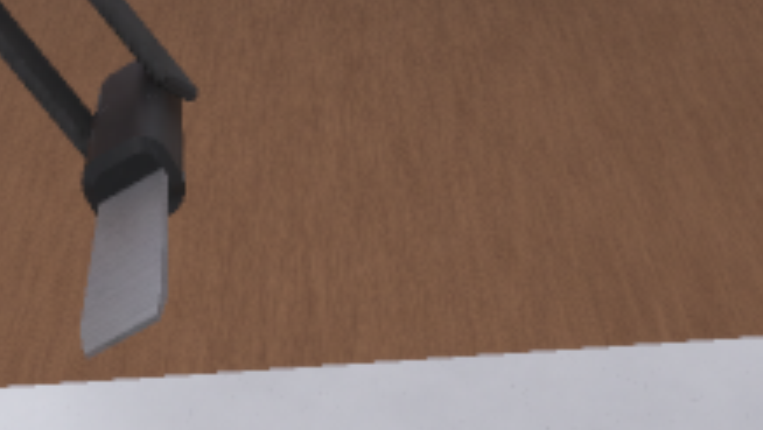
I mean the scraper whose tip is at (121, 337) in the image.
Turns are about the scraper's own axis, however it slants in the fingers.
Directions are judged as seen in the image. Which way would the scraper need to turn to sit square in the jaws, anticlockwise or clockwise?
Anticlockwise
